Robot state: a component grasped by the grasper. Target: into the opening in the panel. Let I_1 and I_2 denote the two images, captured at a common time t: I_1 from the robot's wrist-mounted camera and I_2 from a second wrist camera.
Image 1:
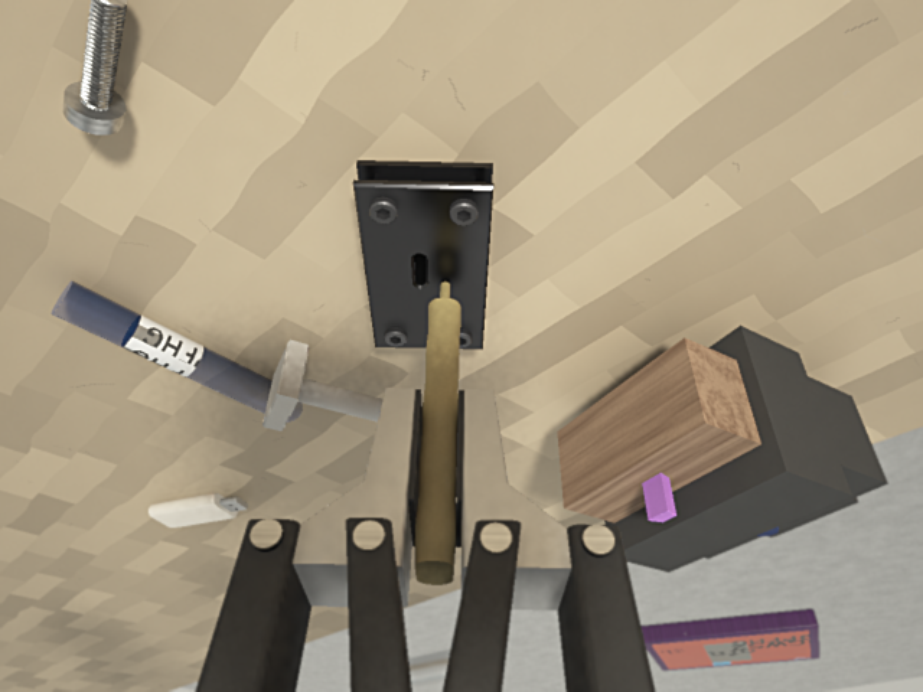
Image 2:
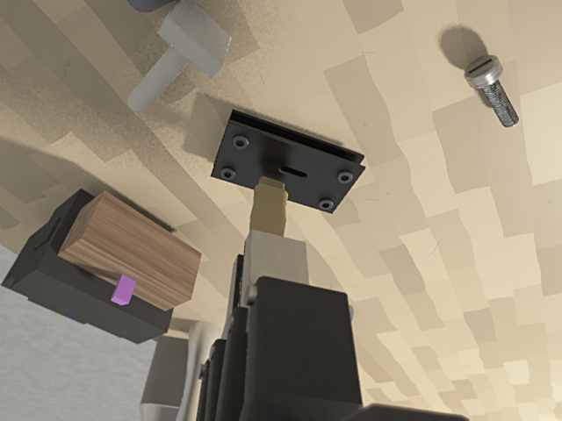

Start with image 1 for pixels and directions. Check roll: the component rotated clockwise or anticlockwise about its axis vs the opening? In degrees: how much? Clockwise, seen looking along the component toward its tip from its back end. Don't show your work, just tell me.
0 deg
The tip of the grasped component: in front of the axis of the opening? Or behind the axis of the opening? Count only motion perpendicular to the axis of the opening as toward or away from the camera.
Behind
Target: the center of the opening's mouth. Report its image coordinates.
(420, 271)
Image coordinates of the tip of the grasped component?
(445, 296)
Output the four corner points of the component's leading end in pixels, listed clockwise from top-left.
(440, 282), (449, 282), (450, 309), (441, 309)
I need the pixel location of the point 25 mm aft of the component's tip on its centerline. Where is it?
(441, 390)
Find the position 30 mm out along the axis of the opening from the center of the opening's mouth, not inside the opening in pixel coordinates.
(411, 386)
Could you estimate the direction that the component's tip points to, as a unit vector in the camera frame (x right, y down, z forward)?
[0.01, -0.78, 0.62]
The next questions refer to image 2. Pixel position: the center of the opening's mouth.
(293, 172)
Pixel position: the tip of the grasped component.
(272, 181)
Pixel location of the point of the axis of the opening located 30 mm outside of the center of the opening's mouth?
(289, 238)
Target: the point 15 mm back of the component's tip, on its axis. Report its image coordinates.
(268, 211)
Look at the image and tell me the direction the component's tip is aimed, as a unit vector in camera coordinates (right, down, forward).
[0.06, -0.74, 0.67]
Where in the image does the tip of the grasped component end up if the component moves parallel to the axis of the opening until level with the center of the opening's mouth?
(272, 178)
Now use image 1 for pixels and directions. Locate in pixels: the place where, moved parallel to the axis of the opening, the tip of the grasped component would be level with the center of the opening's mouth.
(445, 290)
